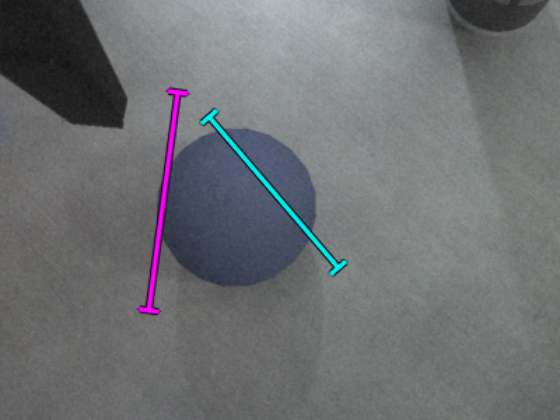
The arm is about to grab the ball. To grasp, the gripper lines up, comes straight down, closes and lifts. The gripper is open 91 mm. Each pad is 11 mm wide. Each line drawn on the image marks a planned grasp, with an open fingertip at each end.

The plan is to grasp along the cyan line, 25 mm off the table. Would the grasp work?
Yes.
